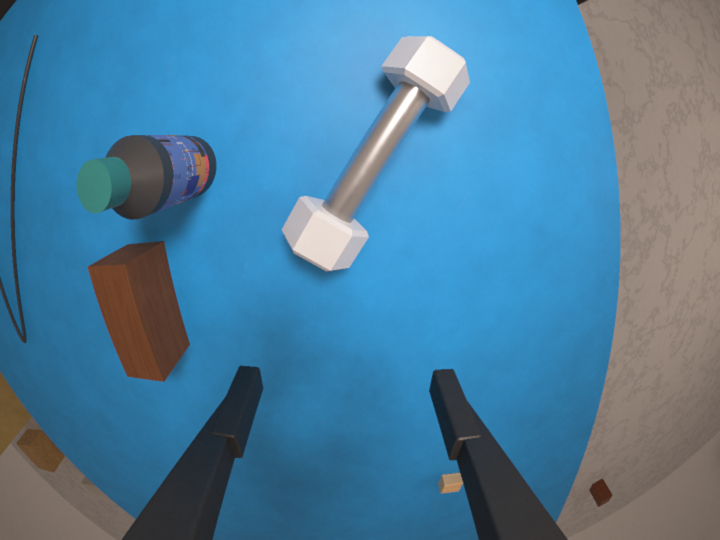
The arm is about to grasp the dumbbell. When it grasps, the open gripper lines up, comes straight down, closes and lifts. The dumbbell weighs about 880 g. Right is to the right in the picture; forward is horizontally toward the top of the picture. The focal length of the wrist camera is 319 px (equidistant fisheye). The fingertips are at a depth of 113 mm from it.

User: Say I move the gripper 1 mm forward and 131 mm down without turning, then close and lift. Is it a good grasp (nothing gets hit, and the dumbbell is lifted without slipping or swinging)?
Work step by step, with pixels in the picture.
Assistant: Open fingertips: (305, 259) and (391, 261)
Their height above the table: 19 mm
Way in: clear.
The fingers overlap it by 29 mm from their tips.
They meet a corner or a slope.
That's too steep for friction to hold.
Answer: No.

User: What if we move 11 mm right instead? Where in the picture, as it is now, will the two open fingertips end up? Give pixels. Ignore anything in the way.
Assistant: (289, 379) and (456, 378)

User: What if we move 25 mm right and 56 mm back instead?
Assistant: (335, 463) and (464, 456)
